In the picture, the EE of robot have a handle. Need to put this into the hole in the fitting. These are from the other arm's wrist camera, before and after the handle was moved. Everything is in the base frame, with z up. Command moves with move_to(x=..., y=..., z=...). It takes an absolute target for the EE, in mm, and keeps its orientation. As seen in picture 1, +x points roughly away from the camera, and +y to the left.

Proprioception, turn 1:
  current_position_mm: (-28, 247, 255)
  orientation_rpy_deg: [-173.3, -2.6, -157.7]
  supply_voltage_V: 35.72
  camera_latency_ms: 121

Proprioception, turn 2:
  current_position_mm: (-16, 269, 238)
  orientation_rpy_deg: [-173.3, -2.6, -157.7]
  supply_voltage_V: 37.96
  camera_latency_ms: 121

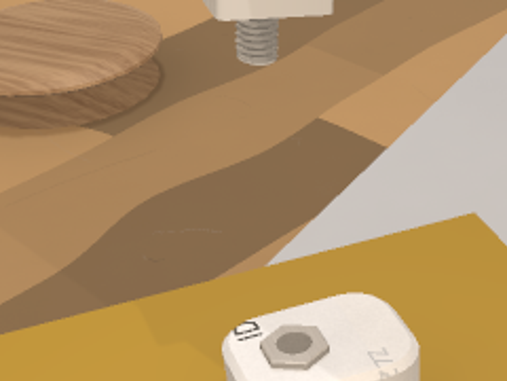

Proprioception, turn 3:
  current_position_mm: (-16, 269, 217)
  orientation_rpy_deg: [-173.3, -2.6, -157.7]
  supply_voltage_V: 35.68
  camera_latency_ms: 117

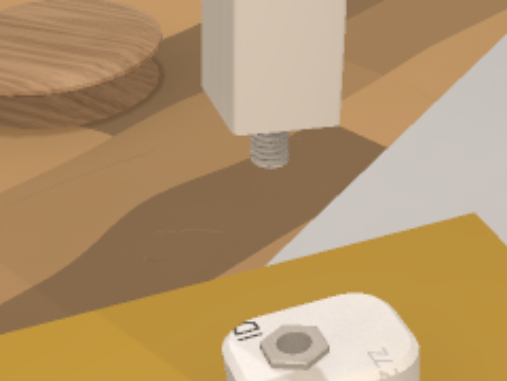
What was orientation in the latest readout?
[-173.3, -2.6, -157.7]

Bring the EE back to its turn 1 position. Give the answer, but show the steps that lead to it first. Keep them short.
Now at (-16, 269, 217)
Move by (-12, -22, 38)
x: -16 - 12 = -28
y: 269 - 22 = 247
z: 217 + 38 = 255
Answer: move_to(x=-28, y=247, z=255)
